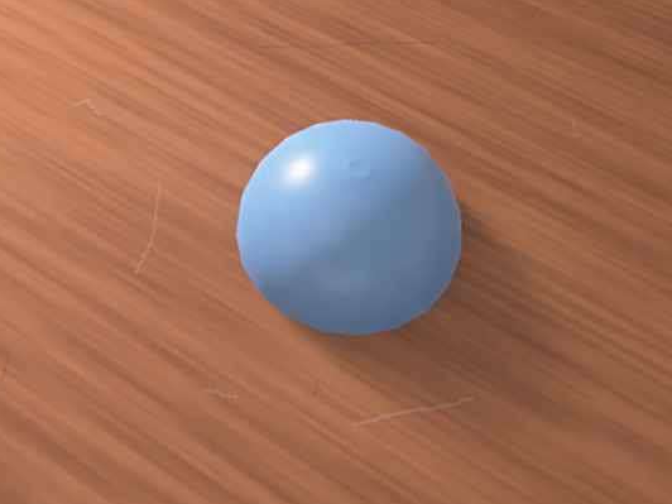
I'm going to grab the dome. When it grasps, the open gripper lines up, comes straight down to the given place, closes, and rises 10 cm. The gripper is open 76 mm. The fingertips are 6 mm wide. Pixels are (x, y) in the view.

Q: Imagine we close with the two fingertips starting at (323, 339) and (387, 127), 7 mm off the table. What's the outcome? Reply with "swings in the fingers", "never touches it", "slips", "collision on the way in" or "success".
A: success
